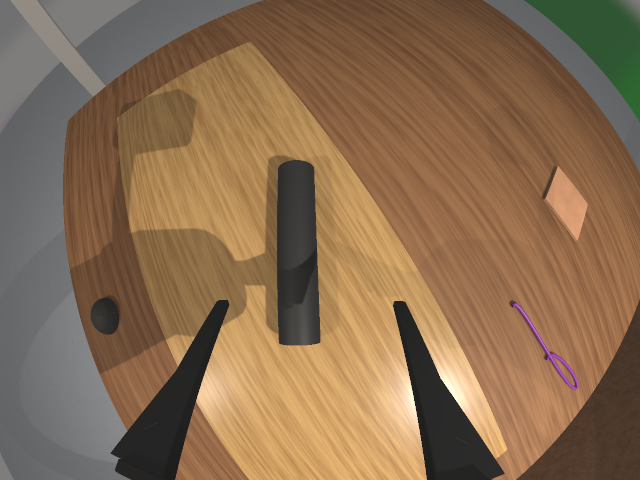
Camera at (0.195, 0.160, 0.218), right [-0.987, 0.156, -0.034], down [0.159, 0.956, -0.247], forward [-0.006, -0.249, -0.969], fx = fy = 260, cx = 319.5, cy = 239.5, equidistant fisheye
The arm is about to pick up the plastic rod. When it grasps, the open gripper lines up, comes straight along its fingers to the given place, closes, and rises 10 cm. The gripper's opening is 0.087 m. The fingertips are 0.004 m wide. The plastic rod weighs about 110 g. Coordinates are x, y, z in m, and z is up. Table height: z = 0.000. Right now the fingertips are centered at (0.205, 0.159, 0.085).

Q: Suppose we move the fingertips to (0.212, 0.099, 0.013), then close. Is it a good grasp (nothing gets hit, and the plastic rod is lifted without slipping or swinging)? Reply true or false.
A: true

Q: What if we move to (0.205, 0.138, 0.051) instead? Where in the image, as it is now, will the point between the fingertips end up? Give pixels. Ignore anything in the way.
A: (308, 274)

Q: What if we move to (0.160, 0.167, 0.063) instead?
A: (389, 305)

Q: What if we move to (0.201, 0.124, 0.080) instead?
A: (307, 240)

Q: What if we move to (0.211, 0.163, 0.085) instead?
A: (299, 315)

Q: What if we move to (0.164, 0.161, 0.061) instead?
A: (379, 296)

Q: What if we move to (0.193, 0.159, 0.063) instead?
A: (332, 301)

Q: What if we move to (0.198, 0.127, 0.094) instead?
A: (312, 239)

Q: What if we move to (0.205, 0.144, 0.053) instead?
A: (309, 281)
